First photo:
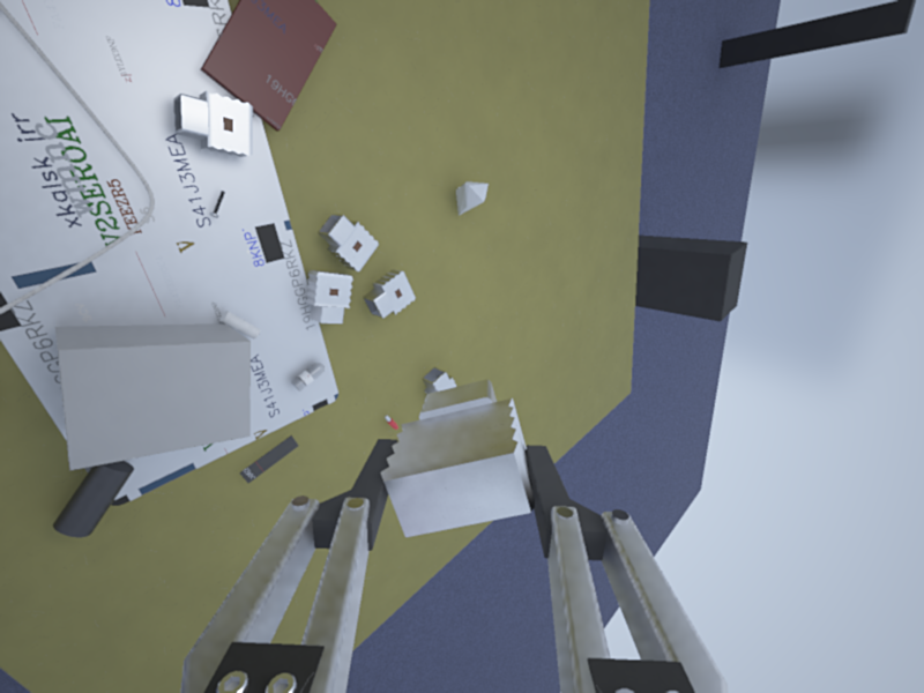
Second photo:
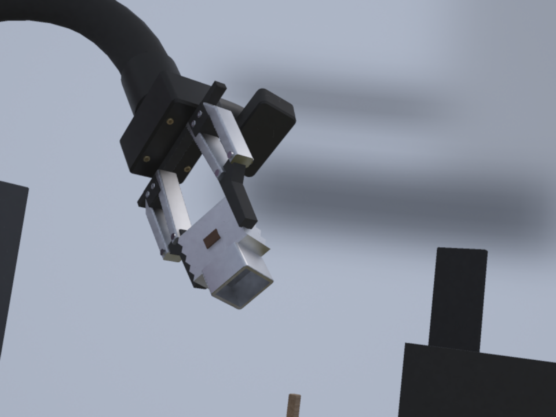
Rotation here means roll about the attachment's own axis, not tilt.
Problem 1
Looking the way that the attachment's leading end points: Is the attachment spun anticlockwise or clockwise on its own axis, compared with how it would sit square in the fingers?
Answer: Anticlockwise
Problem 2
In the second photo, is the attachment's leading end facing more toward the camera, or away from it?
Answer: Toward
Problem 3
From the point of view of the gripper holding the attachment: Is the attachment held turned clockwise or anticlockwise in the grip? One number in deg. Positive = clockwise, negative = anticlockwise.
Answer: -18
